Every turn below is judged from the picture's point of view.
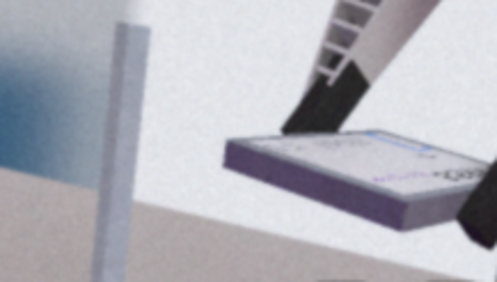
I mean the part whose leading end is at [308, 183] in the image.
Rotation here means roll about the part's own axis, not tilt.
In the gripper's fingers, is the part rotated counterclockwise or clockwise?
counterclockwise

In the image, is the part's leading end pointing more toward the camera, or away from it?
toward
